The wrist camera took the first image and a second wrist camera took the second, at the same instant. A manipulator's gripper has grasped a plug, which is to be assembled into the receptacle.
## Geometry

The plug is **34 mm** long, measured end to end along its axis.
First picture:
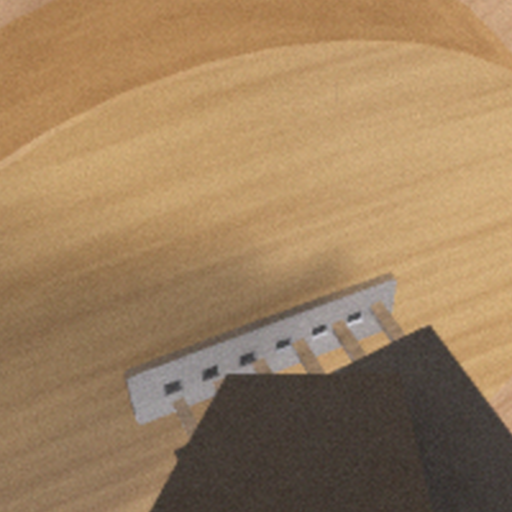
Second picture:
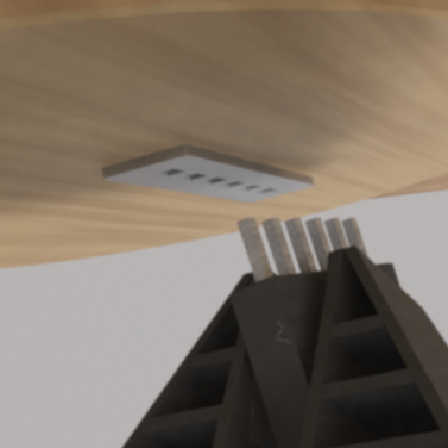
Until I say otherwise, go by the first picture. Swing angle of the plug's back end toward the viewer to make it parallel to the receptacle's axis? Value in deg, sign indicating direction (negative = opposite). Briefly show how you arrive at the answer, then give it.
If it were straight, the plug would be seen about 59° from end-on
It's seen about 53° from end-on
Its back end leans 59 - 53 = 6° toward the viewer, so its leading end points away from the viewer
So: -6

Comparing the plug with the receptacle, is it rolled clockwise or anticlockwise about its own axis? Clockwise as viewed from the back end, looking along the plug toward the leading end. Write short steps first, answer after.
Across its leading end, its midline runs from (173, 406) to (381, 304)
Matched to the receptacle, that would run from (170, 397) to (382, 313)
So it's rolled about 7° anticlockwise
So: anticlockwise

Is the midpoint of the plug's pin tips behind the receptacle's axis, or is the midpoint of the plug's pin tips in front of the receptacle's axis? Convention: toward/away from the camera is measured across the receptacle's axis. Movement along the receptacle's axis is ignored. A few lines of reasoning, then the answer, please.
The first picture: leading end at (278, 354), receptacle at (266, 351)
The second picture: leading end at (302, 219), receptacle at (223, 182)
Let g be the gap along the axis, d the offset away from the first picture's camera, and s the offset to the right in the first picture
s ≈ 1.2 mm
In the first picture it looks 0.9 mm out along the axis: 0.85 g + 0.52 d = 0.9
In the second picture it looks 8.7 mm across the axis (right is positive): -0.75 d + 0.66 s = 8.7
Solving: g = 7.5 mm, d = -10.5 mm
So: in front

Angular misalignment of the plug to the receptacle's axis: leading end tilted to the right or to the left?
left
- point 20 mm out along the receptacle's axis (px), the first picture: (335, 479)
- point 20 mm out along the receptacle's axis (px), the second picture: (253, 331)
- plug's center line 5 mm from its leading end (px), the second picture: (314, 257)
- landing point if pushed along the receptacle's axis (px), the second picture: (290, 161)
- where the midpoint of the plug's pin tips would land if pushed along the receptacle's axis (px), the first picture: (253, 306)

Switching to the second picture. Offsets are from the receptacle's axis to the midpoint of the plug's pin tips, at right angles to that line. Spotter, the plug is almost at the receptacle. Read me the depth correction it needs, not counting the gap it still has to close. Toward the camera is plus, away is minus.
-5.8 mm

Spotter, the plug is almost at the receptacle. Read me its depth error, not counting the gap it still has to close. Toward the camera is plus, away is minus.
+5.8 mm
